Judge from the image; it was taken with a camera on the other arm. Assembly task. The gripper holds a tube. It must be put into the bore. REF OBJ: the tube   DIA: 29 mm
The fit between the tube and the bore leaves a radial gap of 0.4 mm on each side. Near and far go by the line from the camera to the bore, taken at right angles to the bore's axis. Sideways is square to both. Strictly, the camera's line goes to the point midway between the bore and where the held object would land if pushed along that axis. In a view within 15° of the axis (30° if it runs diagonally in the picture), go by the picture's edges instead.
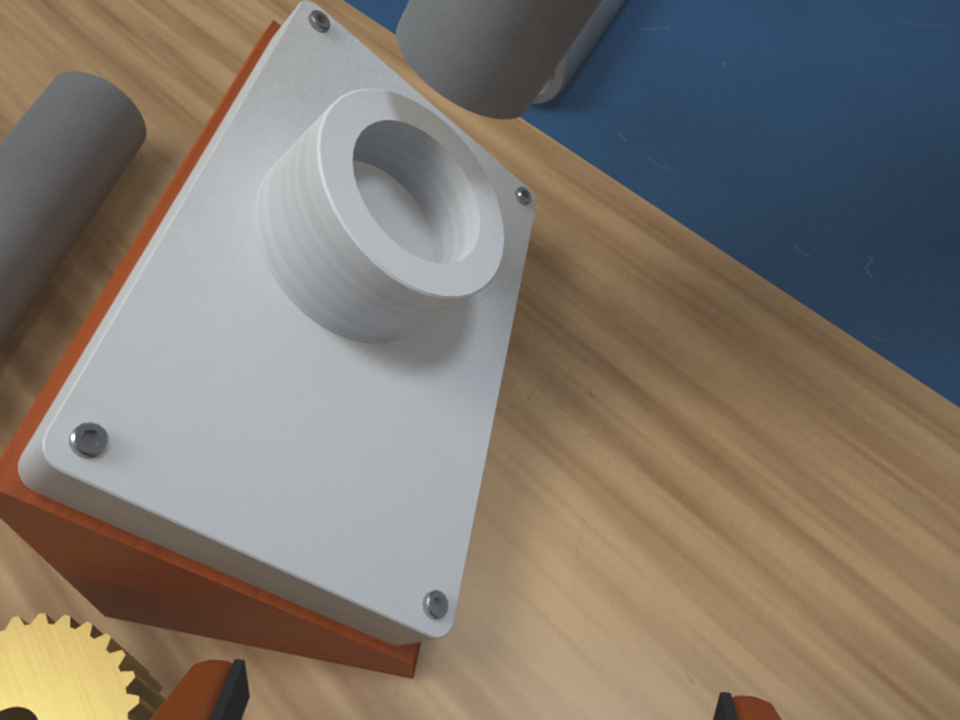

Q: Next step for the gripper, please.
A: Swing the tube's back end 16 degrees down in the image, pivoting on its tip. Move the tube 12.0 mm down in the image and 20.0 mm toward the camera. Then guide it straight in.
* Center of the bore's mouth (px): (420, 191)
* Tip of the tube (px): (466, 64)
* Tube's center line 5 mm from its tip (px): (478, 43)
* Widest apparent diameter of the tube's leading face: 155 px
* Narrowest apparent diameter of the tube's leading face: 73 px
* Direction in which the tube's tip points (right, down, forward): [-0.48, 0.55, 0.69]
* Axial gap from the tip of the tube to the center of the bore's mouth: 12.1 mm
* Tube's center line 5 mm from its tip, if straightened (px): (483, 48)
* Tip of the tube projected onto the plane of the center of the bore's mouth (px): (426, 100)
